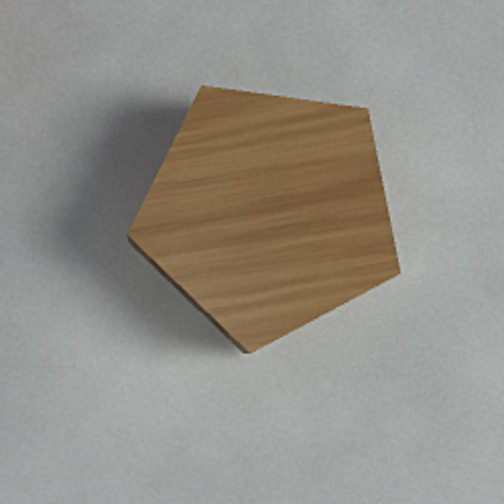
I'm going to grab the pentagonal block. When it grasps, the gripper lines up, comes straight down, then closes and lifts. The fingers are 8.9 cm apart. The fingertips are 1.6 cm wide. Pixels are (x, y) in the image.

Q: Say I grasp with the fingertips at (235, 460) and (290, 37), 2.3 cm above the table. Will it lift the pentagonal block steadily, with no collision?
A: No
